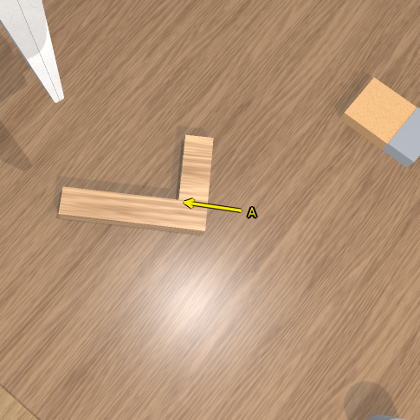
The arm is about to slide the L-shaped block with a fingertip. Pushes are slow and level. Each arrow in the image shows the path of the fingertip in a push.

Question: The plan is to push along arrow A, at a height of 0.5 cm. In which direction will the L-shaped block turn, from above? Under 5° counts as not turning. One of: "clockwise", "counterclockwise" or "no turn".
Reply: no turn
